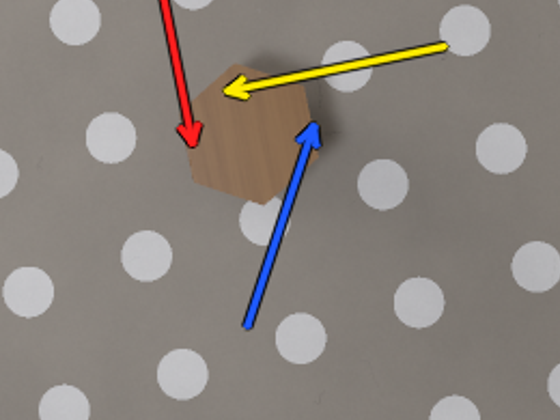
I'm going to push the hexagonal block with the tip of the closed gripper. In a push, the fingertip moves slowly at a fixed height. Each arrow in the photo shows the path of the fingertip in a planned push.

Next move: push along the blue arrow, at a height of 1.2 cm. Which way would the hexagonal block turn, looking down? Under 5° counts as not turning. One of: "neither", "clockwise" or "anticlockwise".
anticlockwise
